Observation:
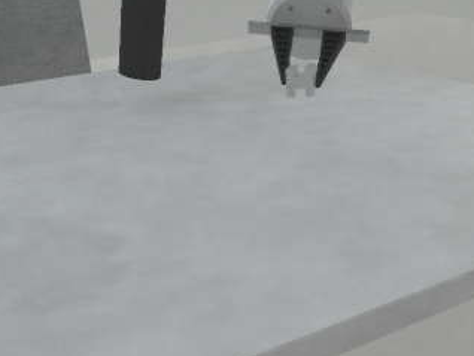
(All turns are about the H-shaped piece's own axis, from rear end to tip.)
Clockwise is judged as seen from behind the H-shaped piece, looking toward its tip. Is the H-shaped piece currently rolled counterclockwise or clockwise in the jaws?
Clockwise
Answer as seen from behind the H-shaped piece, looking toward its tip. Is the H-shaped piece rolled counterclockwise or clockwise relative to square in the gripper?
Clockwise
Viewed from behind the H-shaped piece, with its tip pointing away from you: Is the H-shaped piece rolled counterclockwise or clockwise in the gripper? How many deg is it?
Clockwise, 8°
